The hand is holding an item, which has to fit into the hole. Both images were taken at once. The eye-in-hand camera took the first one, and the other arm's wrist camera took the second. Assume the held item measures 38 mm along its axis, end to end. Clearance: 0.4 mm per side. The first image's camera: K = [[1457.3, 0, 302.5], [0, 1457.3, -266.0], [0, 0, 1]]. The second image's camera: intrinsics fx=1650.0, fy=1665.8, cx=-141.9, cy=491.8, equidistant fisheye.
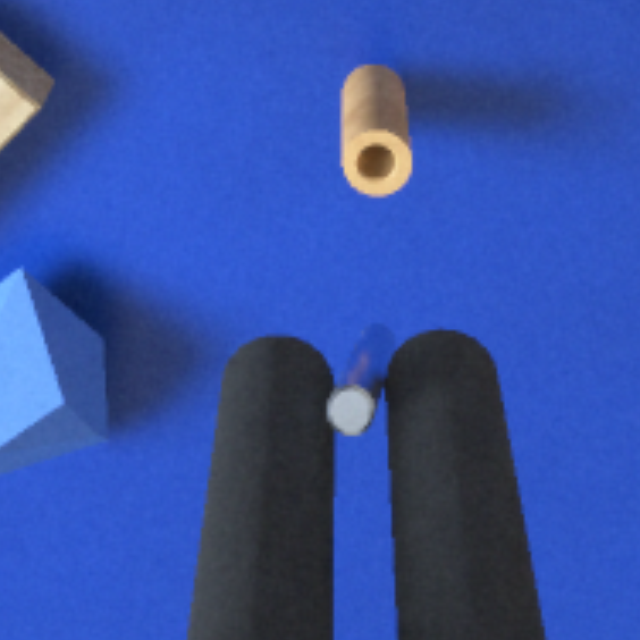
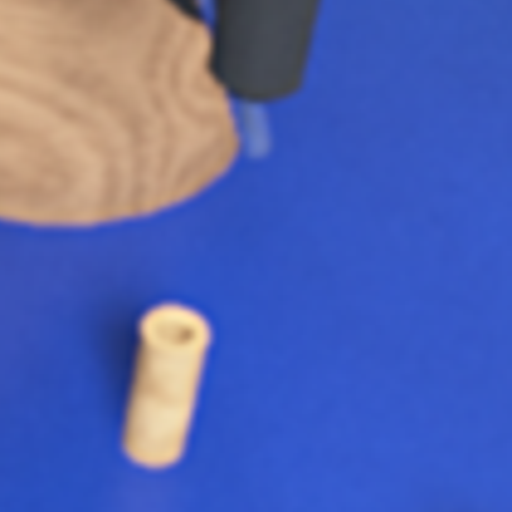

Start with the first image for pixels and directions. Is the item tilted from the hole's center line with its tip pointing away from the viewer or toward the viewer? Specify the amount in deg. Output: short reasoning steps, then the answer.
Tip at [377, 343]
30 mm back along its center line: [357, 394]
If it were straight, that would be at [385, 516]
The difference has a component of 107.8 px toward the viewer
At about 9.36 px/mm, that's 107.8 / 9.36 = 11.5 mm
Its back end leans asin(11.5 / 30) = 23° that way, so its tip points away from the viewer
=> 23 degrees away
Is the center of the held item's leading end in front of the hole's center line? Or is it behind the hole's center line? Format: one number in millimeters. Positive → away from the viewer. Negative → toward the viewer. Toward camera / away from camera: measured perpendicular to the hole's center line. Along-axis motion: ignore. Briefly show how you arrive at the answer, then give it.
The first image: tip at [377, 343], hole at [377, 163]
The second image: tip at [256, 147], hole at [175, 330]
Let g be the gap along the axis, d the offset away from the first image's camera, and s the offset to the right in the first image
s ≈ -1.1 mm
In the first image it looks 20.3 mm out along the axis: 0.42 g + 0.91 d + 0.01 s = 20.3
In the second image it looks 26.7 mm out along the axis: 0.73 g + 0.3 d + 0.61 s = 26.7
Solving: g = 35.0 mm, d = 6.2 mm
=> 6.2
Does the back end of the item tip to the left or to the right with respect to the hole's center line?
left
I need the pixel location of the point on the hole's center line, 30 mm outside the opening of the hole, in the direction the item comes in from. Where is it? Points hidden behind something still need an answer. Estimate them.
[383, 273]
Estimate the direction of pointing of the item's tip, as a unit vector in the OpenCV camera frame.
[0.12, 0.24, 0.96]
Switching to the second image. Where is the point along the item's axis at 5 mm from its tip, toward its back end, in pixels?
[249, 122]
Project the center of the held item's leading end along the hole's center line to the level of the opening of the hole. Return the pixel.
[215, 331]
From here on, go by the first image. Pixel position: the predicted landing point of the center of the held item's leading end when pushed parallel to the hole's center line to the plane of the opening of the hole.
[371, 204]
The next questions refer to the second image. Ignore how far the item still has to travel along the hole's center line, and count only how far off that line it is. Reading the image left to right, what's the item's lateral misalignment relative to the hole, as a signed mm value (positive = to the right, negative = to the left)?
+5.9 mm
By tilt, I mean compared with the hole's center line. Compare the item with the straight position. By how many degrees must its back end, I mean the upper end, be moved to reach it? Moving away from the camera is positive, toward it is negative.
+14°
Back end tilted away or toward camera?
toward
